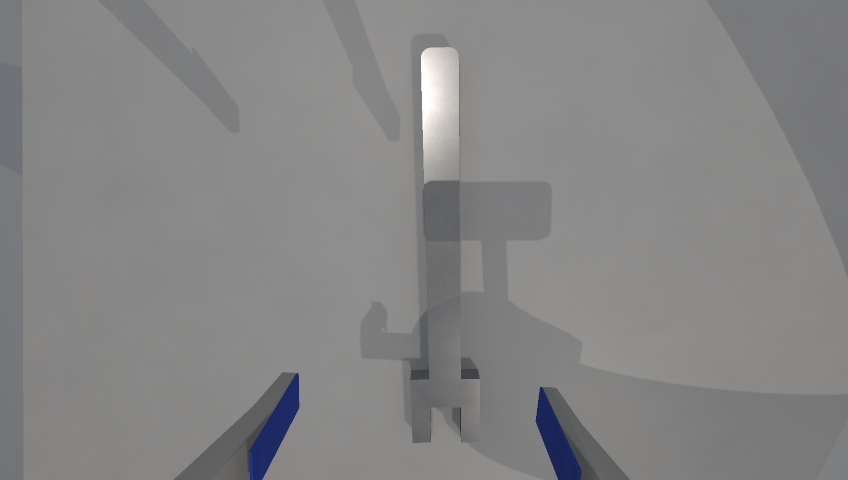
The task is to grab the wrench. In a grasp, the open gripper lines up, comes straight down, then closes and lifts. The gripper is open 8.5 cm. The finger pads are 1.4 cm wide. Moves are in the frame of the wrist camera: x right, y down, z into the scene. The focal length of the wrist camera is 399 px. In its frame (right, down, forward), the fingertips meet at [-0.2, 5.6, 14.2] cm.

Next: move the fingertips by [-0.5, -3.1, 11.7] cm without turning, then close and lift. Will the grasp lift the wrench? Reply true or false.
true

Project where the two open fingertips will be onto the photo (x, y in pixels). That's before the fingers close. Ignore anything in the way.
[347, 274] and [478, 282]

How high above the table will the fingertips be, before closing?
0.6 cm

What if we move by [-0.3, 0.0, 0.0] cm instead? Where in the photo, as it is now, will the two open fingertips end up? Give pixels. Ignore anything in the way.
[290, 390] and [528, 404]

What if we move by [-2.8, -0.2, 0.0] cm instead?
[221, 385] and [459, 399]
